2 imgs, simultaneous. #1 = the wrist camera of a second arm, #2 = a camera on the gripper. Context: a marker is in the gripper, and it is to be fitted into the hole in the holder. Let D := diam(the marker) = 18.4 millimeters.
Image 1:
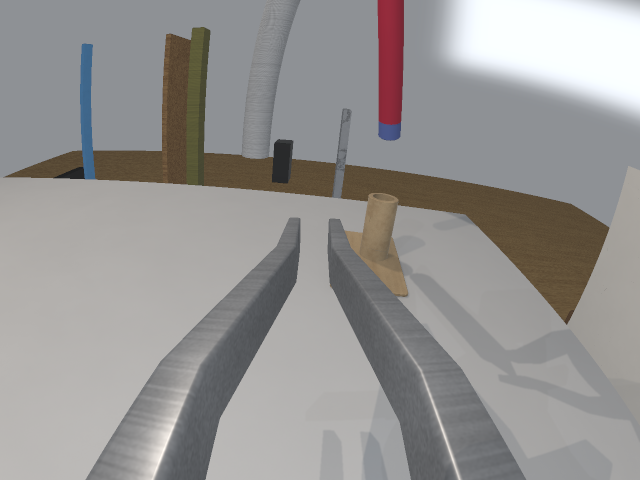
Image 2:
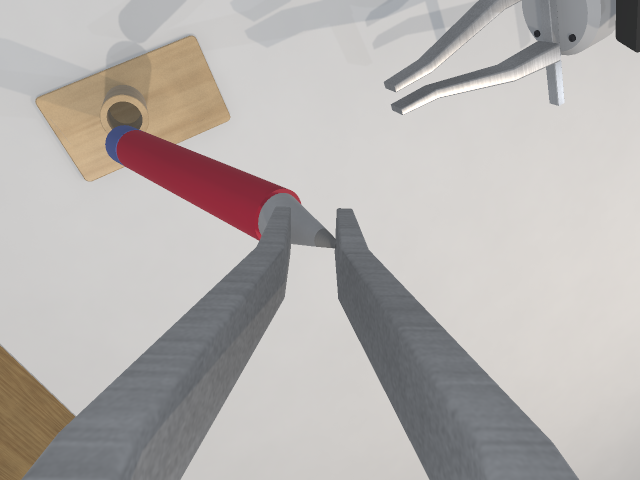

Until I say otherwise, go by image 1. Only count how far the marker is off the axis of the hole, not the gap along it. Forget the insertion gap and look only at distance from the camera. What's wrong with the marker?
Too far from the camera.
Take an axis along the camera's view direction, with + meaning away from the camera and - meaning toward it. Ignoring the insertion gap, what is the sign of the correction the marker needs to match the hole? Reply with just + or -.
-
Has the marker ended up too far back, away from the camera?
Yes
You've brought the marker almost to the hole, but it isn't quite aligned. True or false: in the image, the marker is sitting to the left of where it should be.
True
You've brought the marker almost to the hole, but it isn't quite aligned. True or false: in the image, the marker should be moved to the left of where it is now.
False
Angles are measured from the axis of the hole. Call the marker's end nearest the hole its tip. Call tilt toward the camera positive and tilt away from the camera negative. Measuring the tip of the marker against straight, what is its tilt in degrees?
-21.2°
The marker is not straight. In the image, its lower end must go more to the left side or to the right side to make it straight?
left
